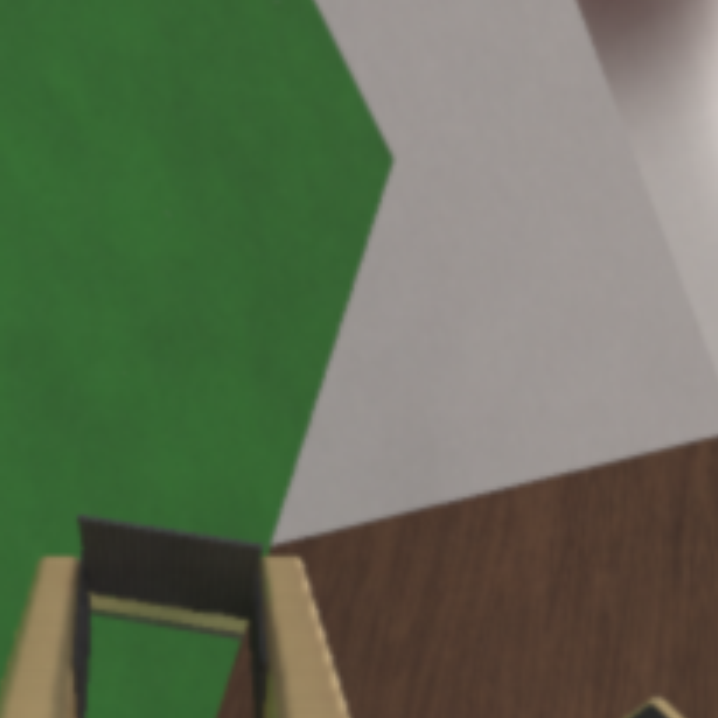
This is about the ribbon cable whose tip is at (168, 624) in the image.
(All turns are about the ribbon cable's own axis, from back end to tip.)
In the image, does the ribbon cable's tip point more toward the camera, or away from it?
away

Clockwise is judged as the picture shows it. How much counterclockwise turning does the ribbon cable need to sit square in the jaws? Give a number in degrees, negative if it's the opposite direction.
9.8

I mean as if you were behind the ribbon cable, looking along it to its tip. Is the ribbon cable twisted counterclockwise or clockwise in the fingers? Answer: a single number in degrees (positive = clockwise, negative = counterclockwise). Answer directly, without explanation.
9.8
